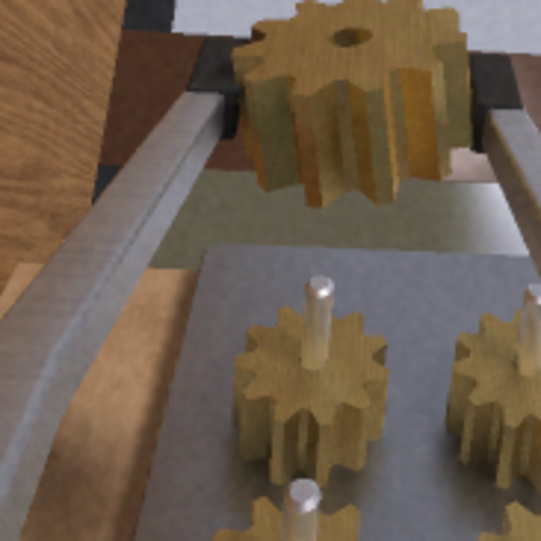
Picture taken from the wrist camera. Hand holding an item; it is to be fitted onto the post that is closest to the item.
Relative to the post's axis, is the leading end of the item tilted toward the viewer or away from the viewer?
Toward
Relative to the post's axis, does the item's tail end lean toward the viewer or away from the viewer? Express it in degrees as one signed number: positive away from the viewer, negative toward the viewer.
2.9
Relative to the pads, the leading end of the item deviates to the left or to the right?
Right
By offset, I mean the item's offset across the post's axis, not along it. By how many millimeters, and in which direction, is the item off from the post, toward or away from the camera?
2.5 mm away from the camera
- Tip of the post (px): [302, 490]
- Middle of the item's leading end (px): [361, 139]
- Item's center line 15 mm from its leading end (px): [354, 75]
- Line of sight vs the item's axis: 59.3 deg
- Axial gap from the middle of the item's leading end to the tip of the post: 93.9 mm
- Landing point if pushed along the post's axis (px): [331, 481]
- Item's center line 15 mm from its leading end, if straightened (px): [367, 76]
